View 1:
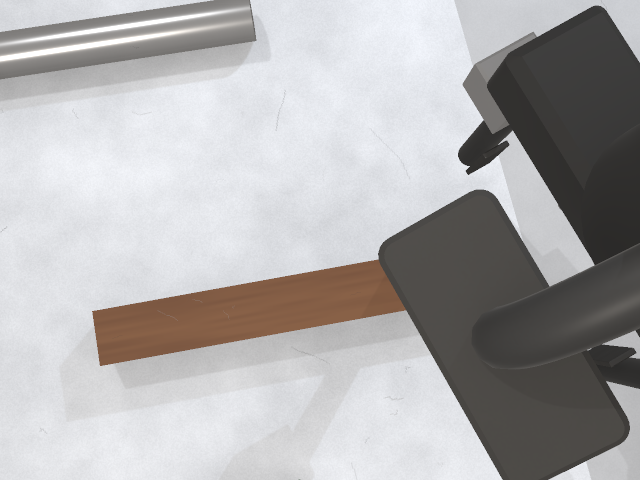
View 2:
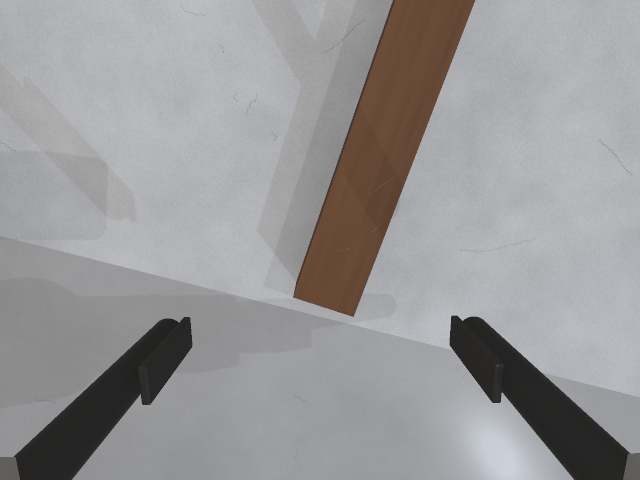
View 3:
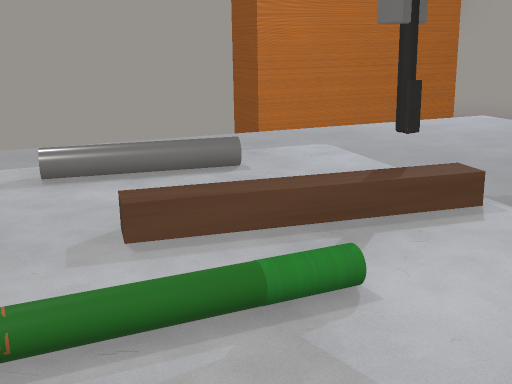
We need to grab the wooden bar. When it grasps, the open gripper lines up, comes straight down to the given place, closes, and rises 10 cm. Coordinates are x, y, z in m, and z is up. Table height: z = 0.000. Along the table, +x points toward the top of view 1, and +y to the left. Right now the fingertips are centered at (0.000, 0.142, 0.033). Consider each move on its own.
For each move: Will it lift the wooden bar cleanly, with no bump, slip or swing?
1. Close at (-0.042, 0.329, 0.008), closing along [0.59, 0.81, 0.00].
No
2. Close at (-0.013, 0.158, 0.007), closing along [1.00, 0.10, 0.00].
Yes
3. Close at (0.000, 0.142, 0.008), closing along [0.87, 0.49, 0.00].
No
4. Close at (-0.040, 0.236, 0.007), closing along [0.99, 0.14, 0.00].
Yes
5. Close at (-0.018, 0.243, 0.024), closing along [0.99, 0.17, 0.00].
No
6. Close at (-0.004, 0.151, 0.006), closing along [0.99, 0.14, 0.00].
Yes
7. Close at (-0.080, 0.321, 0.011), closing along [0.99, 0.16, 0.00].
No
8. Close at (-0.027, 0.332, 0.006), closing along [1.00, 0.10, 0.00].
Yes
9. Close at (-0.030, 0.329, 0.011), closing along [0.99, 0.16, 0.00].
Yes
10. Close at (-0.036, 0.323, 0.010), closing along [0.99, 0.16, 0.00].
Yes
